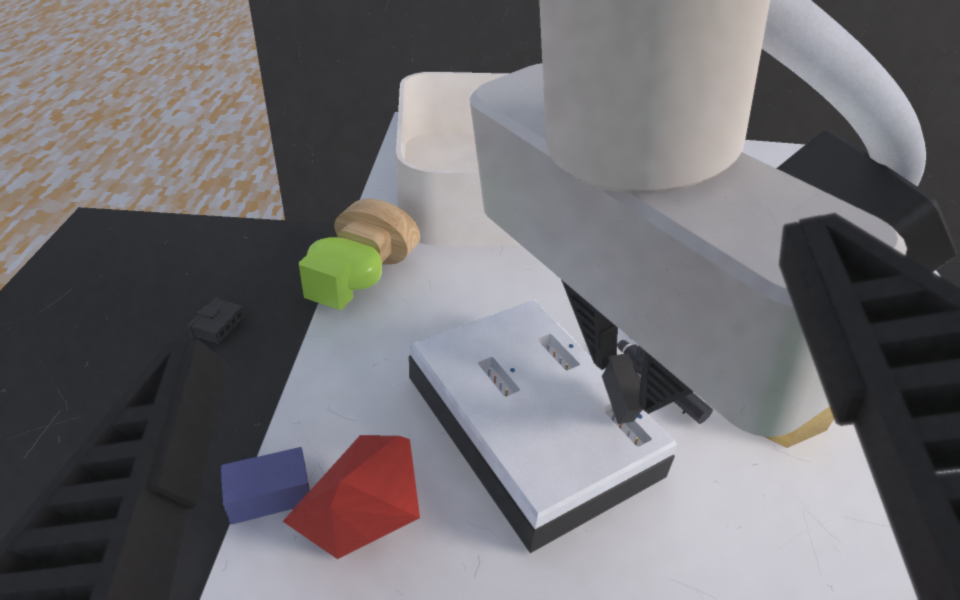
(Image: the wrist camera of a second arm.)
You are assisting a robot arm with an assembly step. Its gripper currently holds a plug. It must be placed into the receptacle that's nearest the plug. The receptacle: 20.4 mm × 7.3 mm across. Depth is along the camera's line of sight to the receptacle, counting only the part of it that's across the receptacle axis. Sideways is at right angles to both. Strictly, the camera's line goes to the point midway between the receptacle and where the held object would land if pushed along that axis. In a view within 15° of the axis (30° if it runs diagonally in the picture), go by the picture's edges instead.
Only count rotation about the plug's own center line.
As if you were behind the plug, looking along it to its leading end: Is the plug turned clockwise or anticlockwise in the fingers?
clockwise
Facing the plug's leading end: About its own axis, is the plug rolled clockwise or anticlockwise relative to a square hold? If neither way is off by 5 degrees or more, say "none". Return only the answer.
anticlockwise
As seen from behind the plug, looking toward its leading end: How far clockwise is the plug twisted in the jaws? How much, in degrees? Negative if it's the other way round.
19.4
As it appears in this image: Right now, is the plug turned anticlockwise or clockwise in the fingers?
clockwise
